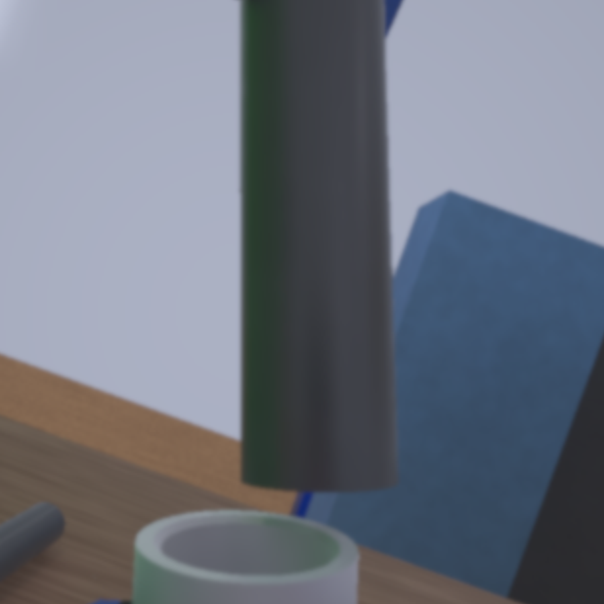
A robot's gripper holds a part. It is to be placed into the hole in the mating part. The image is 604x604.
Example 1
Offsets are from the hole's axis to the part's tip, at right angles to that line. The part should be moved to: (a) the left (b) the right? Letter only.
a
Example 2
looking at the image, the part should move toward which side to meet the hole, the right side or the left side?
the left side
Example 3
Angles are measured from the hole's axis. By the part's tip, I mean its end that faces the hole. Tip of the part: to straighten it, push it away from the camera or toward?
Away
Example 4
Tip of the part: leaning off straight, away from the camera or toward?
Toward
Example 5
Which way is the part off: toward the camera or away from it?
Away from the camera, 6 mm.
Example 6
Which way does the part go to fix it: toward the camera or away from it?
Toward the camera, 6 mm.
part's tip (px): (318, 480)
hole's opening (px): (246, 540)
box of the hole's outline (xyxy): [161, 516, 332, 572]
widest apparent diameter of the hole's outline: 172 px
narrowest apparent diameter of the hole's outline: 55 px
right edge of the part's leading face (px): (397, 481)
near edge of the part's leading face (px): (321, 492)
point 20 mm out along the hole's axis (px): (253, 399)
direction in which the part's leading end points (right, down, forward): [0.00, 0.99, -0.12]
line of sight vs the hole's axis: 72°
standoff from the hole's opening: 8 mm
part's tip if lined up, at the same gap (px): (249, 485)
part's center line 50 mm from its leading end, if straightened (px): (332, 154)
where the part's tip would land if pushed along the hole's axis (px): (315, 532)
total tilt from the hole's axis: 6°
